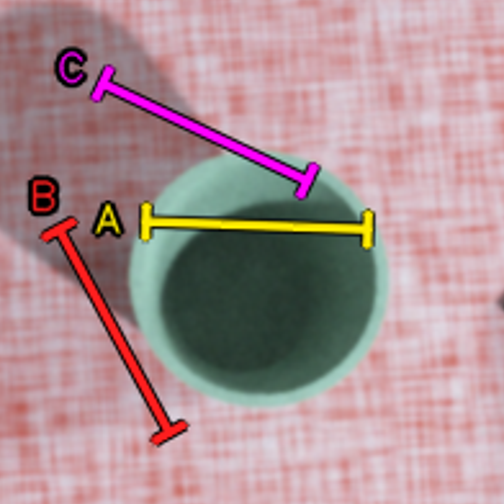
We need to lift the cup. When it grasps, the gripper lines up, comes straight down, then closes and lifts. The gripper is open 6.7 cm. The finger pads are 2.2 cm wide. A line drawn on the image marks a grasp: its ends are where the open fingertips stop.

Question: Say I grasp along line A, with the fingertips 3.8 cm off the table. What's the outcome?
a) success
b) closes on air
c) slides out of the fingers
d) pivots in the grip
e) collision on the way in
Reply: e
